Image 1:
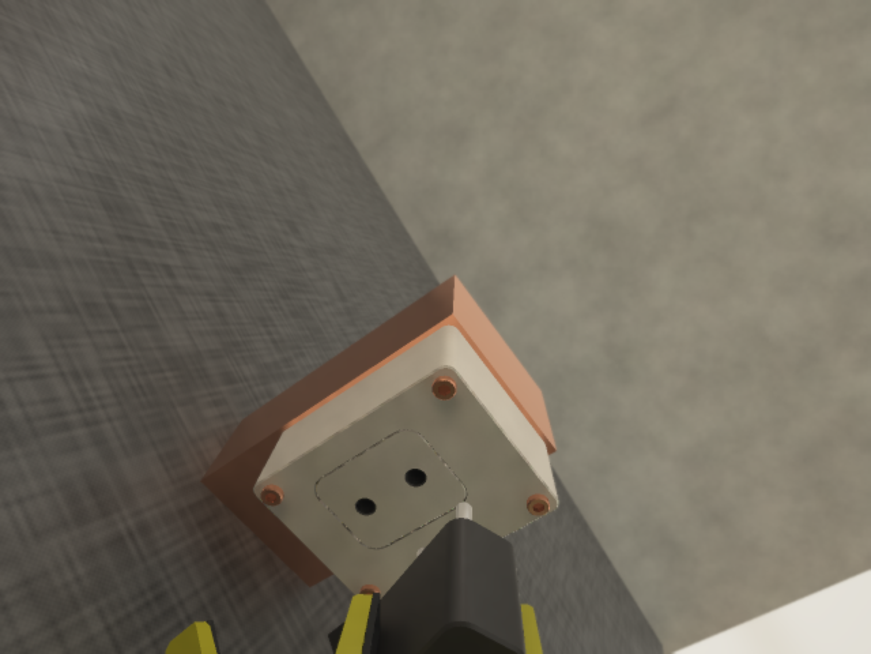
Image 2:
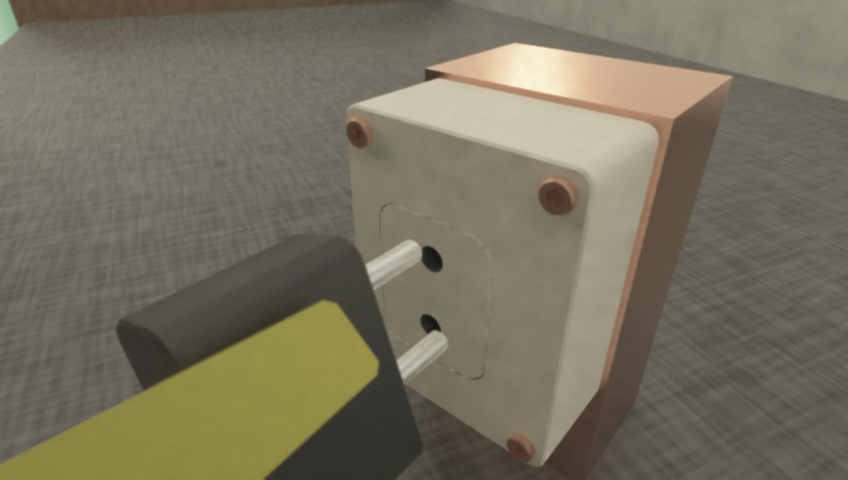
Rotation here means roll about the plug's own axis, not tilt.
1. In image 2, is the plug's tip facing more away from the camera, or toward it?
away
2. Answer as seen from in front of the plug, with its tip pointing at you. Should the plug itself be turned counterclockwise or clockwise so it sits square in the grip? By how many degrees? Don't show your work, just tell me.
clockwise, 32°
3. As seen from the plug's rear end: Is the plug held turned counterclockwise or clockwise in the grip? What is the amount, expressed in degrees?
clockwise, 32°
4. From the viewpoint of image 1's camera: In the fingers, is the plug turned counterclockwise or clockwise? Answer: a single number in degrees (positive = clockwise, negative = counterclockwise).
32
